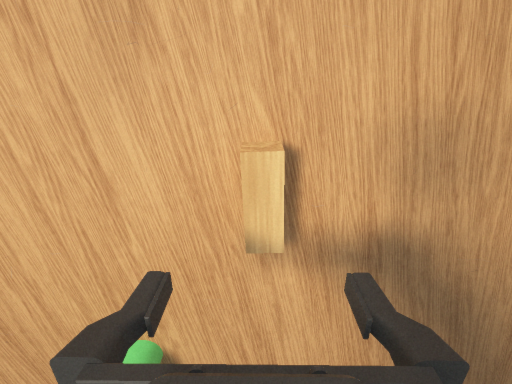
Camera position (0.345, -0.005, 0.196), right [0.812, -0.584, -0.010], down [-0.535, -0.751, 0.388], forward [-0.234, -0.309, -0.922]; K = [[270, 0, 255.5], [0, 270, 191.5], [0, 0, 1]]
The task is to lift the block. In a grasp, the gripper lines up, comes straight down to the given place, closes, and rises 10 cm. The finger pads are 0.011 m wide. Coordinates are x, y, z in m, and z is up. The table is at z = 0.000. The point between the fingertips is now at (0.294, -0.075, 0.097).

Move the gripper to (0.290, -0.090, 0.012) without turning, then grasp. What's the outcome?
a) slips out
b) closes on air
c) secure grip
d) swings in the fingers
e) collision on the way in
c

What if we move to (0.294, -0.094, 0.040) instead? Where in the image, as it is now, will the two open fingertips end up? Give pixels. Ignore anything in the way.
(215, 241) and (333, 241)

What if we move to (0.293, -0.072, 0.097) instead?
(165, 277) and (339, 278)

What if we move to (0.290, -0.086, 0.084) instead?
(187, 282) and (340, 283)

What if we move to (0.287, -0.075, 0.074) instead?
(175, 257) and (321, 257)
